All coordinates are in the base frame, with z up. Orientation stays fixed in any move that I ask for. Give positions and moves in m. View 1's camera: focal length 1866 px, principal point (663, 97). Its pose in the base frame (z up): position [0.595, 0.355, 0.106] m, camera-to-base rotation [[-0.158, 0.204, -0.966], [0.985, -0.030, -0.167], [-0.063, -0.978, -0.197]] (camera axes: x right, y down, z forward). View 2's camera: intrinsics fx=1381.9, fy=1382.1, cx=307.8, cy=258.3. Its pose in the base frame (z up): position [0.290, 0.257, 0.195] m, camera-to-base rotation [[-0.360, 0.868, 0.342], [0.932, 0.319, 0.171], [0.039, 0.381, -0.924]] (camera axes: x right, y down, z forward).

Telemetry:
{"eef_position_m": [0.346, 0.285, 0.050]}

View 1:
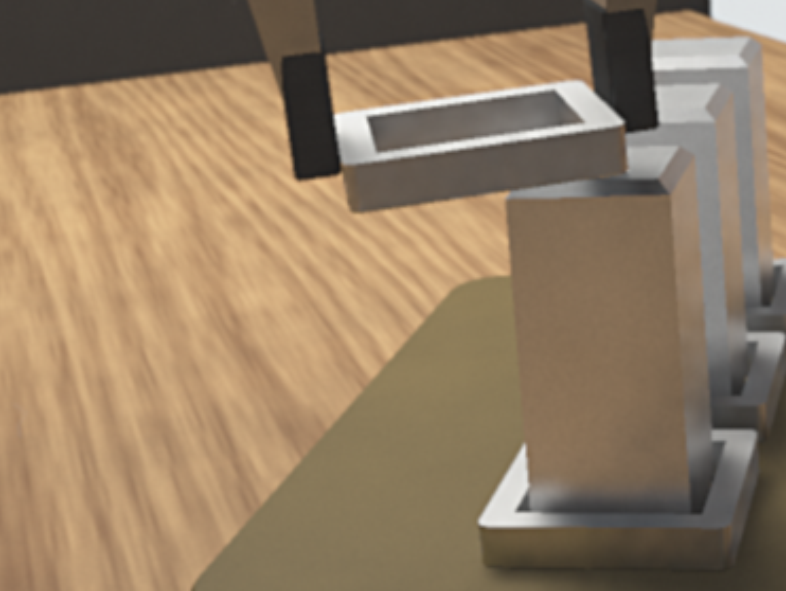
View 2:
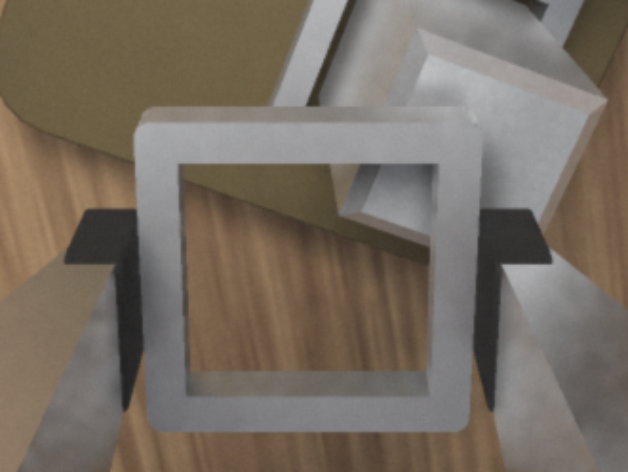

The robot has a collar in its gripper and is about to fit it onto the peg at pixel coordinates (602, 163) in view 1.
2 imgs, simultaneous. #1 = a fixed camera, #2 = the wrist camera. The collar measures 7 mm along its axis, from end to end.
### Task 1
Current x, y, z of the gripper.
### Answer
[0.346, 0.285, 0.050]

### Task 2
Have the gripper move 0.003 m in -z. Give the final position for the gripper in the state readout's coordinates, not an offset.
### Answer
[0.346, 0.285, 0.047]
